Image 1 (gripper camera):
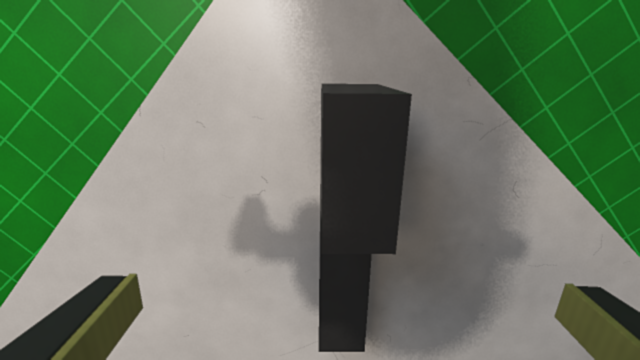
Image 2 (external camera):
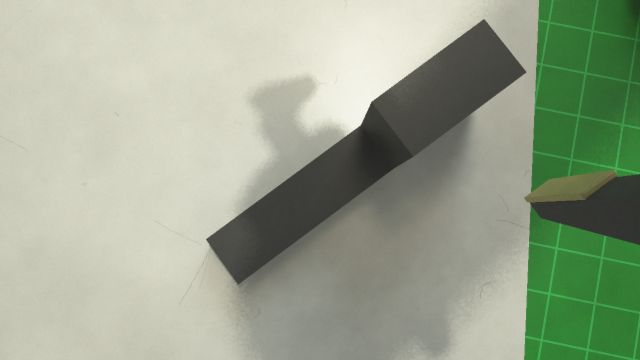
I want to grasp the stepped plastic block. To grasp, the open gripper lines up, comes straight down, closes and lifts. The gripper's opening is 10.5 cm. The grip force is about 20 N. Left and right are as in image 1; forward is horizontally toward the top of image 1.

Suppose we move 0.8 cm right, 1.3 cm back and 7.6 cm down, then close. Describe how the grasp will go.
It's held firmly, and lifts cleanly.

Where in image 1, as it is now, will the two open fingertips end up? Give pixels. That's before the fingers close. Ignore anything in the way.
(243, 209) and (459, 215)

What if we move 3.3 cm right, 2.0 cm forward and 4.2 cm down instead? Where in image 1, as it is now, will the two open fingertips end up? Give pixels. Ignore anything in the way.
(285, 164) and (580, 172)
